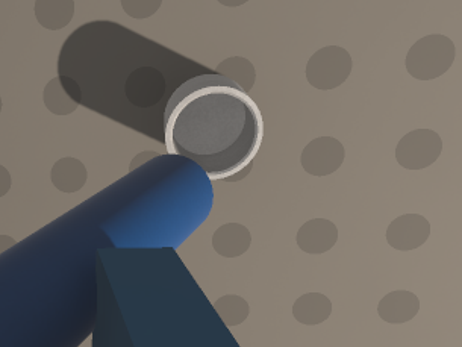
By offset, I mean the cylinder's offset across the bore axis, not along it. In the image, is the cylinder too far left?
Yes
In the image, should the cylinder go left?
No
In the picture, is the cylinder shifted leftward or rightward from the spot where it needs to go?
It's shifted leftward.
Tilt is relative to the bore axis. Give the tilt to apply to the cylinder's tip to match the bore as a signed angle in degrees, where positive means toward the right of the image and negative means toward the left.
-20.3°
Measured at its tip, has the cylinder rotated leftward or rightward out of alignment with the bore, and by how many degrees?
Rightward, 20.3°
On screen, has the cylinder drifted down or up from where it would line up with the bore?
Down
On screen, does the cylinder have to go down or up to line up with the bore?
Up
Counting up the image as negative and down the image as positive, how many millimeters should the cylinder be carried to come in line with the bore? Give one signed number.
-9 mm
